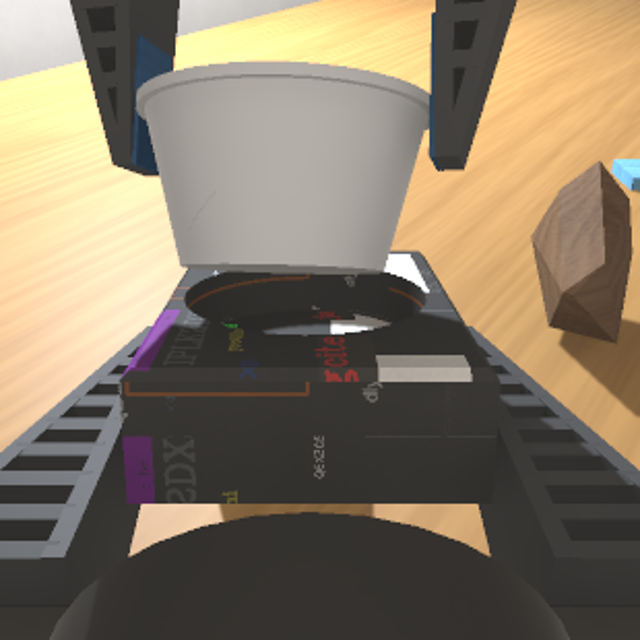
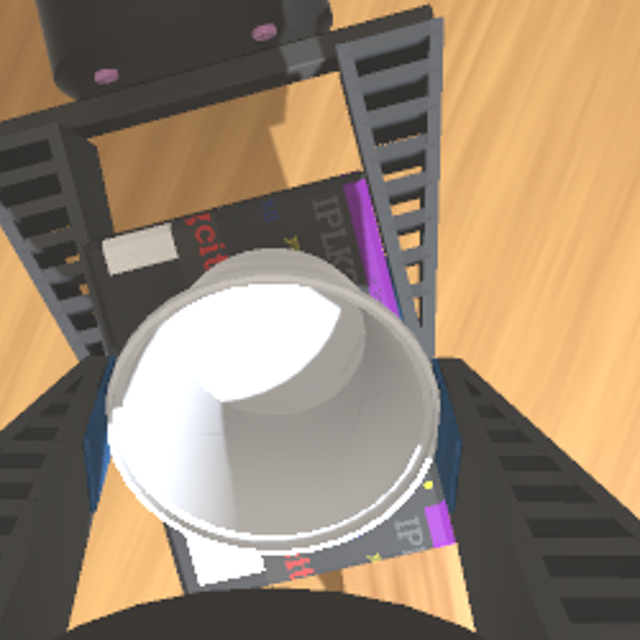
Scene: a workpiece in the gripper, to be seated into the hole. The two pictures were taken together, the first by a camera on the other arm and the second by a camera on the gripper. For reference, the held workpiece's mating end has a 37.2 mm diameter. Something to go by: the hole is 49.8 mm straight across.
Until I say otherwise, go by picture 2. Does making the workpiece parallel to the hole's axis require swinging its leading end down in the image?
yes
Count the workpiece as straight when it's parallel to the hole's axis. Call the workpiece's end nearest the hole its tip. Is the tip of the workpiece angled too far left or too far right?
Too far left
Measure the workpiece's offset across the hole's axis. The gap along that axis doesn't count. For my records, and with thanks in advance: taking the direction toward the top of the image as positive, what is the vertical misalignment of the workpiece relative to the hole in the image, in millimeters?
+16.2 mm
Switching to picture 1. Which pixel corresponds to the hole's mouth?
(305, 293)
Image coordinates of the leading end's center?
(282, 269)
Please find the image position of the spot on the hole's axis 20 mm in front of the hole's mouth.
(305, 197)
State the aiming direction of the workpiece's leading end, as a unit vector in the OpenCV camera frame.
[-0.03, 1.00, -0.05]
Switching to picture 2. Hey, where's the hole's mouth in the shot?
(276, 404)
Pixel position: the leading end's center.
(273, 336)
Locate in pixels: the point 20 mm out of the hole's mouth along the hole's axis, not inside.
(270, 434)
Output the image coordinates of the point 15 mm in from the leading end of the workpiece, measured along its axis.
(273, 377)
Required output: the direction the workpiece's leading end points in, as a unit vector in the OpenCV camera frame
[0.00, -0.44, 0.90]
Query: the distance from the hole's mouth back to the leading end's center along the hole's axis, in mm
9.4
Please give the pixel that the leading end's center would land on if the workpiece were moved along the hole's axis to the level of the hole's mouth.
(276, 326)
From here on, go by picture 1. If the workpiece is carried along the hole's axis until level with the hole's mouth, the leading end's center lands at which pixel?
(283, 317)
